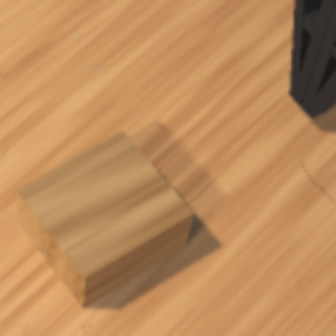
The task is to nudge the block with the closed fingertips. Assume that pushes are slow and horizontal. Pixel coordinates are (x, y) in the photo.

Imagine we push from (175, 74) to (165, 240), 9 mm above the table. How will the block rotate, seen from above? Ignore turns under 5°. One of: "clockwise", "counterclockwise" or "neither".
clockwise
